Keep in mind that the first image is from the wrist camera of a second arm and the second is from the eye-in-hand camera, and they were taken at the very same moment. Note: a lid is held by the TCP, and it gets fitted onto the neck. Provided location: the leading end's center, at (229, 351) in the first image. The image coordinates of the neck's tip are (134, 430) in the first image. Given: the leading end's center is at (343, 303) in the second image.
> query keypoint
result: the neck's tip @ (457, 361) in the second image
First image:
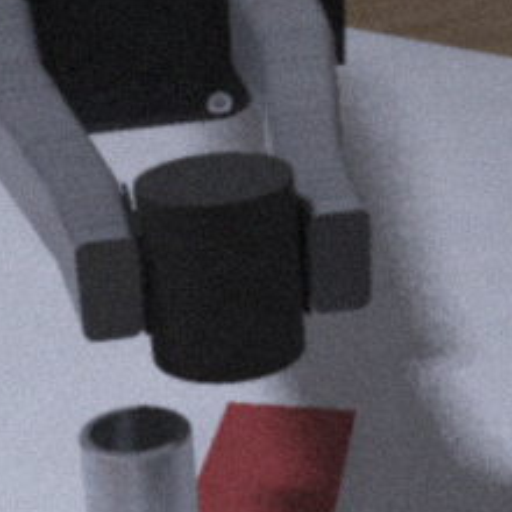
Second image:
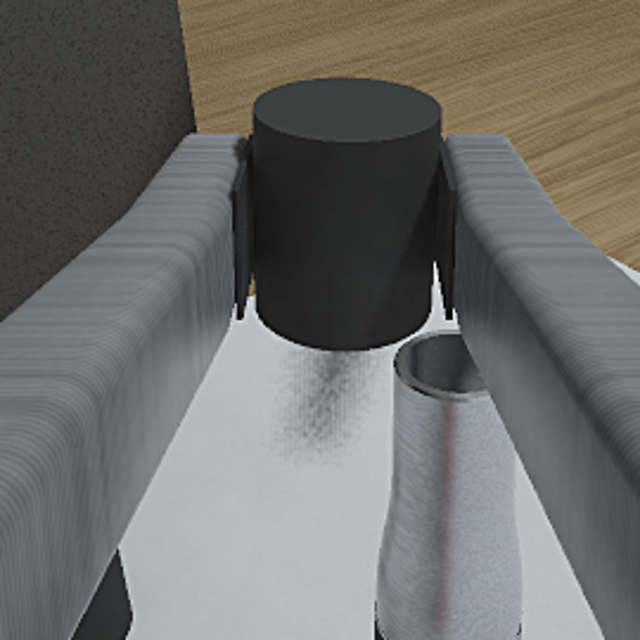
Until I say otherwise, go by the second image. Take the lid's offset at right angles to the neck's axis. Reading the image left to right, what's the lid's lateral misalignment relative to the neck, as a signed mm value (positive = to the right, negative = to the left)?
-15 mm

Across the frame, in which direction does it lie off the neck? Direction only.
left

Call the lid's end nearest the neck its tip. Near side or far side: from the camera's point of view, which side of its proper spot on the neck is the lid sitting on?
Near side

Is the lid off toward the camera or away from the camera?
toward the camera
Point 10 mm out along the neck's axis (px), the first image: (128, 368)
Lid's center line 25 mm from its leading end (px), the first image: (213, 185)
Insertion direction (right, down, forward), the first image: [0.08, 0.88, 0.46]
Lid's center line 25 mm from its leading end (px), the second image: (347, 115)
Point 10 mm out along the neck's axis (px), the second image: (460, 293)
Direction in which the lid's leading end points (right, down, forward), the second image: [-0.02, 0.94, 0.33]
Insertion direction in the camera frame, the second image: [0.00, 0.95, 0.32]
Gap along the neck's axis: 10 mm
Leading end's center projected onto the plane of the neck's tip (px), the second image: (343, 370)
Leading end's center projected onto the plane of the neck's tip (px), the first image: (233, 411)
